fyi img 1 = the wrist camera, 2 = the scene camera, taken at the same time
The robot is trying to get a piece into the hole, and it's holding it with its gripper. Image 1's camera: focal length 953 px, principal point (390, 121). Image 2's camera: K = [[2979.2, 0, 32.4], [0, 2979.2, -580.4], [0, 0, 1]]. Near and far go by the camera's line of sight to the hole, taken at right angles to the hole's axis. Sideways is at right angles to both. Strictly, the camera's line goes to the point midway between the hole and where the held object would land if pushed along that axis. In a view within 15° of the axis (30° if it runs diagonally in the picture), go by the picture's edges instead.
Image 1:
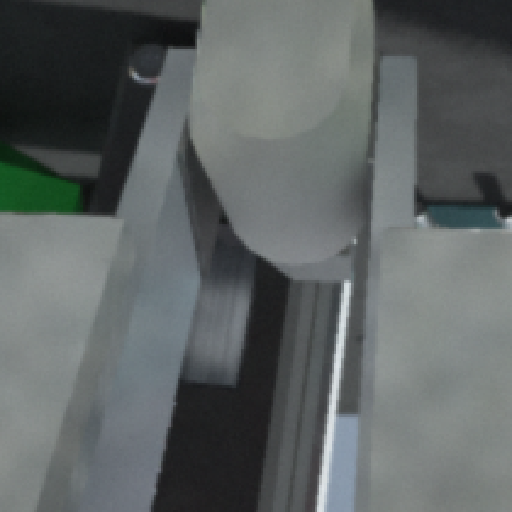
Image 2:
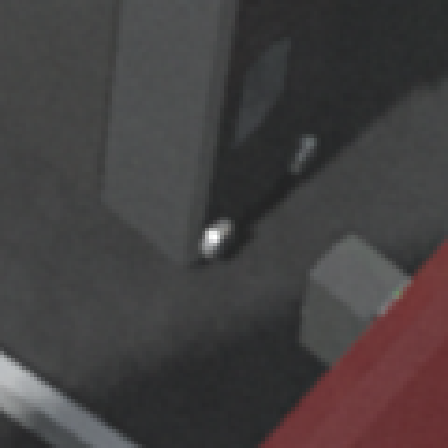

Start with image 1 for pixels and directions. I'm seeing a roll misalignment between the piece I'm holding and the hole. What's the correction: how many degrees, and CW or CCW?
4° CW

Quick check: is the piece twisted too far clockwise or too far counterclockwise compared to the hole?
counterclockwise

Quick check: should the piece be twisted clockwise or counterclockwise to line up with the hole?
clockwise

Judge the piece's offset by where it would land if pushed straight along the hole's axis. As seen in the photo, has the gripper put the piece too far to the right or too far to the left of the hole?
It has put it too far to the right.

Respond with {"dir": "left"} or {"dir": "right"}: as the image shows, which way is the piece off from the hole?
{"dir": "right"}

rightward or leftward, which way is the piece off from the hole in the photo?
rightward
